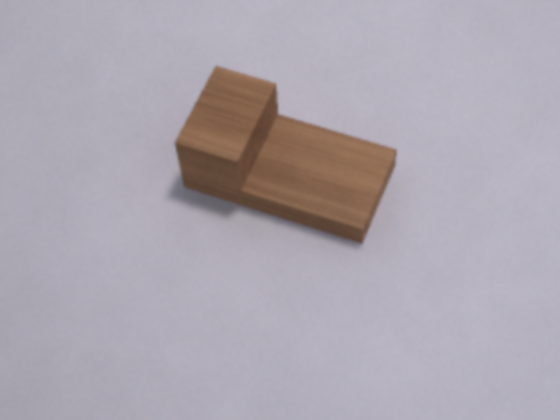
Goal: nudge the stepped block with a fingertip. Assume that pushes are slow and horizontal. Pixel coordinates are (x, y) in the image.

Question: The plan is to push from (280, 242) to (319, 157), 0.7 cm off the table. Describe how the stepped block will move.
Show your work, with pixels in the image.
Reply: In the image, it goes mostly up.
The center of mass is at (266, 153). Projected to the push's height, it's at (267, 161).
The push's line passes right of the center of mass.
Pushing up, right of the center of mass, turns it counterclockwise.
Answer: It slides, and turns counterclockwise by about 45° (seen from above).
